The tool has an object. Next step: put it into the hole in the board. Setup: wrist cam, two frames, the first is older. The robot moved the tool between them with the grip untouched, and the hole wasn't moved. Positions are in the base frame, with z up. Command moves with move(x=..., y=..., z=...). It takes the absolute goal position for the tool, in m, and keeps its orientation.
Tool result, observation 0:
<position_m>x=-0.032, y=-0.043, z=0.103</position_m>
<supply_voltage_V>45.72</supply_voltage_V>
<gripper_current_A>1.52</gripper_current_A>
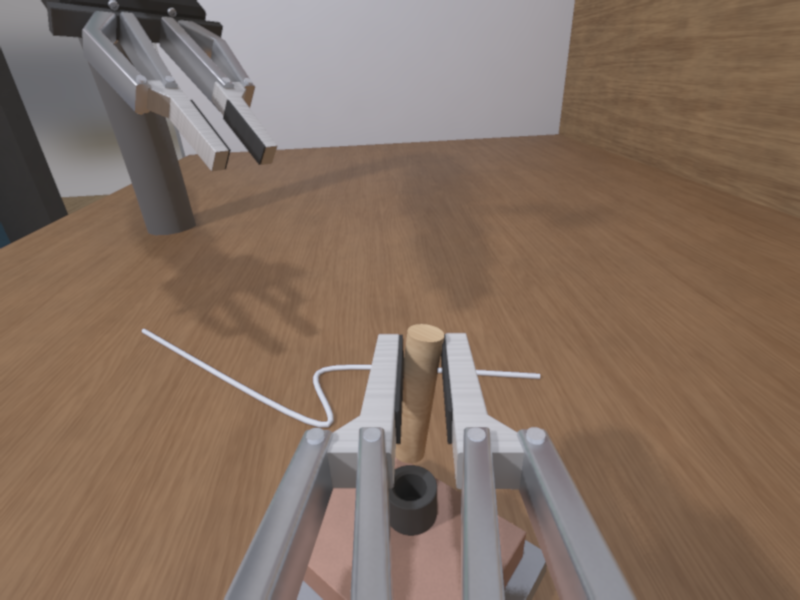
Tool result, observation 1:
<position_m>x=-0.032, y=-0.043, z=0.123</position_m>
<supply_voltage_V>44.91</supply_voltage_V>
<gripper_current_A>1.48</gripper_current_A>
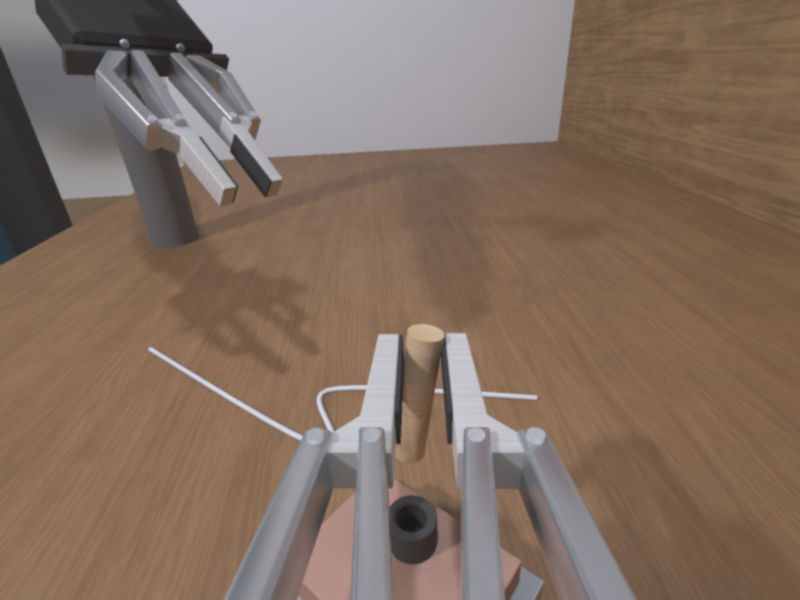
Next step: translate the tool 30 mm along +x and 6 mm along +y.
move(x=-0.002, y=-0.037, z=0.123)
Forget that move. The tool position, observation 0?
x=-0.032, y=-0.043, z=0.103
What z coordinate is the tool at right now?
0.123
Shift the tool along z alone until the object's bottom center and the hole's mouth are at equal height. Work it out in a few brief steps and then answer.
Now at x=-0.032, y=-0.043, z=0.123
Move by x=0.000, y=0.000, z=-0.031
x: -0.032 + 0.000 = -0.032
y: -0.043 + 0.000 = -0.043
z: 0.123 - 0.031 = 0.092
Final answer: move(x=-0.032, y=-0.043, z=0.092)
